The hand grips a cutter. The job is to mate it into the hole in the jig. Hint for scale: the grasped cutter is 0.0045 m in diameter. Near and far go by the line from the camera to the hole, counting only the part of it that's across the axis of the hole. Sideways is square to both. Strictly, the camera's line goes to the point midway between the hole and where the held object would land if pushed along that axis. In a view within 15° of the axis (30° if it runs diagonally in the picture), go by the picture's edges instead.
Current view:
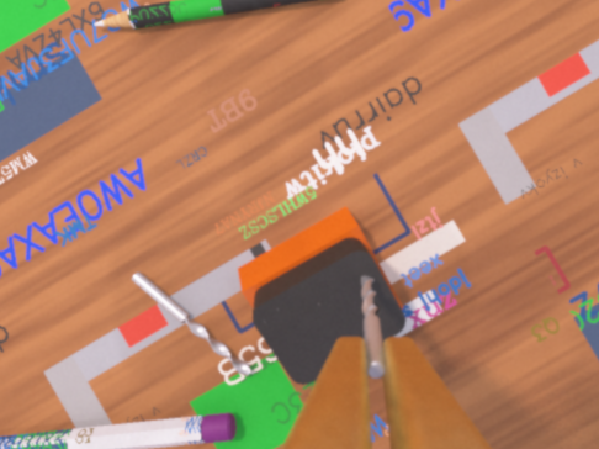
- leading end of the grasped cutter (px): (367, 279)
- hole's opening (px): (371, 310)
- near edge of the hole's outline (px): (368, 304)
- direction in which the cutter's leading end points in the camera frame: [0.00, -0.35, 0.94]
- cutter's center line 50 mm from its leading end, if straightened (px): (403, 344)
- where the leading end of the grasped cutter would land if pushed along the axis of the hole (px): (367, 278)
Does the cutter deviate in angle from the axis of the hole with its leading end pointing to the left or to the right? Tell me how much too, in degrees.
right, 8°
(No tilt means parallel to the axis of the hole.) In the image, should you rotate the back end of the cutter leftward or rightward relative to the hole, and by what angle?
Rightward, 8°
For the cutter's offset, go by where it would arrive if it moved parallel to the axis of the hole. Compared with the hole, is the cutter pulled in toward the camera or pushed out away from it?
Pulled in
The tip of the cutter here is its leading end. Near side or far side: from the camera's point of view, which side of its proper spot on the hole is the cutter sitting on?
Near side
